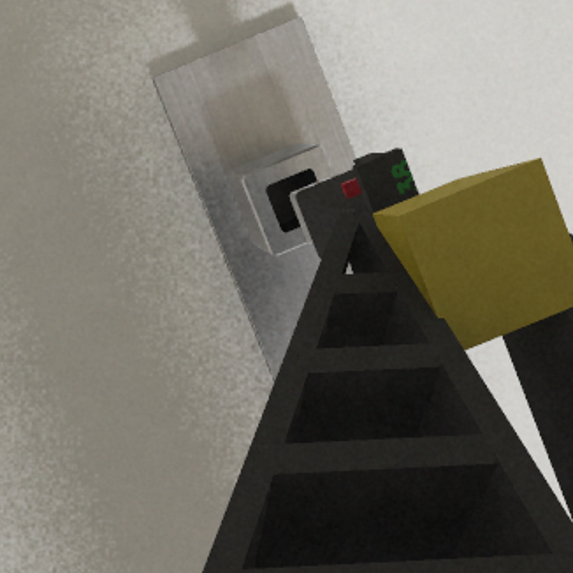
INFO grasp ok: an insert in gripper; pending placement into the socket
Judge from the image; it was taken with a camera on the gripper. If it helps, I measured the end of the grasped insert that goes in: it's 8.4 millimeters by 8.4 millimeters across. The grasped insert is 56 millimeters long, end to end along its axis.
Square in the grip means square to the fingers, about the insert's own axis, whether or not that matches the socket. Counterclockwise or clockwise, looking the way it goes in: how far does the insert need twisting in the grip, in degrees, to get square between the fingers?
clockwise, 20 degrees
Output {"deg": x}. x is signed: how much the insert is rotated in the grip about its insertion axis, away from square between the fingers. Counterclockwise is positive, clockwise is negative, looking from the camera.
{"deg": 20}
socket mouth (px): (297, 200)
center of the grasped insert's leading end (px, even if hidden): (322, 208)
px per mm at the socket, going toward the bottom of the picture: 5.9
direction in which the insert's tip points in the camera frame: [-0.01, -0.08, 1.00]
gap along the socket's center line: 14.9 mm
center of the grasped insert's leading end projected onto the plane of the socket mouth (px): (297, 200)
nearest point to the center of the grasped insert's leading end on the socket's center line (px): (322, 208)
